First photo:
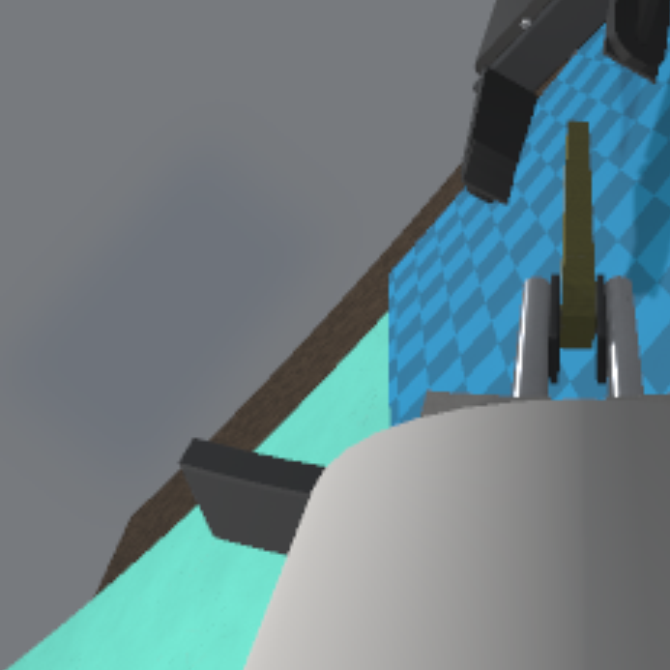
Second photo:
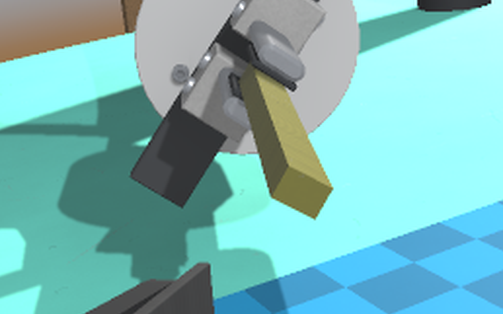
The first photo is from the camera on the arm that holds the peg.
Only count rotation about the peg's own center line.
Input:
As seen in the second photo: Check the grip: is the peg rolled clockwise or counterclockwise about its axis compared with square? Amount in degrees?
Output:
4° counterclockwise
